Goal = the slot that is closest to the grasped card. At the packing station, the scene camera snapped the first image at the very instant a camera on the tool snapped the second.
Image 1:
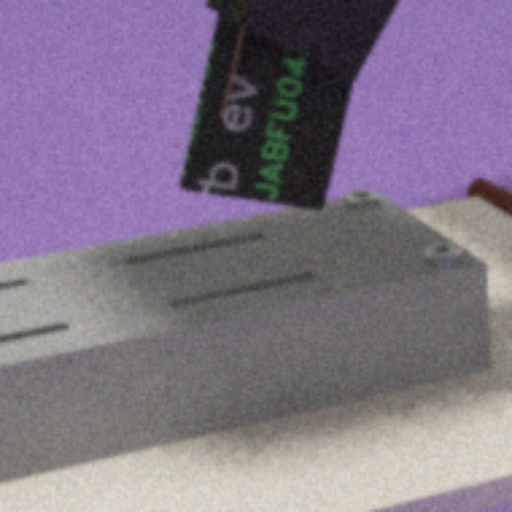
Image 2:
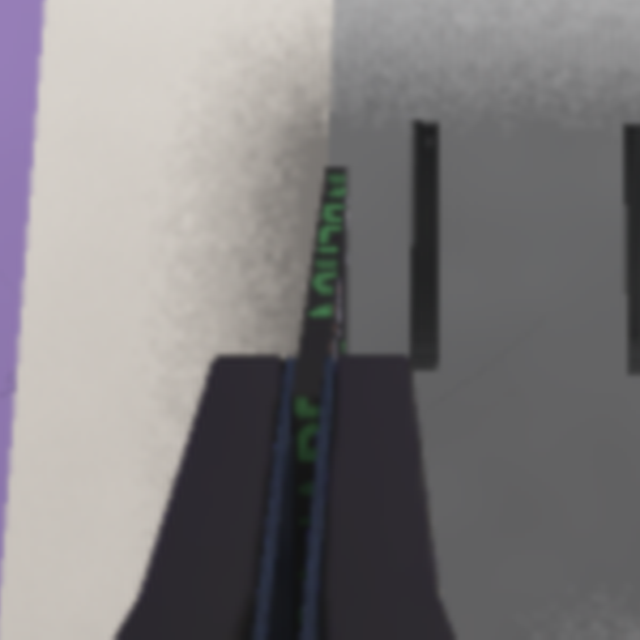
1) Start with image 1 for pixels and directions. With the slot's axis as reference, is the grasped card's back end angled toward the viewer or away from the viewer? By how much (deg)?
Away, 8°

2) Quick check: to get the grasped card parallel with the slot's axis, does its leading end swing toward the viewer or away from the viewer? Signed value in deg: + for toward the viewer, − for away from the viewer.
-8

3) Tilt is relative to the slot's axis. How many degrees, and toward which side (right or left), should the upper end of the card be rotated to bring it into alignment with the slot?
17° to the left

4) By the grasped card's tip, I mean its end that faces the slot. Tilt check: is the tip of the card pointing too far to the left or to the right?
left

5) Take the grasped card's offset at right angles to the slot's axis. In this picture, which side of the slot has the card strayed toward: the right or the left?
It has strayed toward the right.

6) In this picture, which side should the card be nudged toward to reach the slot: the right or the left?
It should be nudged toward the left.

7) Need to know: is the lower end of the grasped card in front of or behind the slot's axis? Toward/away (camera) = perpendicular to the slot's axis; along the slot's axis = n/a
In front

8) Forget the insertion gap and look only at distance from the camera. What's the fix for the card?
Move it away from the camera.

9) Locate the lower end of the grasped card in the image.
(252, 199)

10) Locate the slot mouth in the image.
(242, 289)

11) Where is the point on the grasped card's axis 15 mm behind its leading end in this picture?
(273, 107)

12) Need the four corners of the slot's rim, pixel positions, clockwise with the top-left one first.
(165, 301), (310, 272), (317, 277), (172, 307)

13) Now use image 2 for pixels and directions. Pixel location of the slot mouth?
(425, 243)

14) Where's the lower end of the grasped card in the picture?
(337, 285)

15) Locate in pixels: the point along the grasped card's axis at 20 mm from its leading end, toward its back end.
(320, 435)

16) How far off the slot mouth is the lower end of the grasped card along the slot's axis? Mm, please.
17.7 mm

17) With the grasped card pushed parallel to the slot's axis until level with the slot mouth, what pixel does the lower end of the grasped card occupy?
(351, 243)

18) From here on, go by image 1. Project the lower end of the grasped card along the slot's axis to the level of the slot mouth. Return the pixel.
(260, 304)

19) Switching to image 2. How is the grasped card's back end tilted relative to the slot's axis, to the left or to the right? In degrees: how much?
Right, 1°
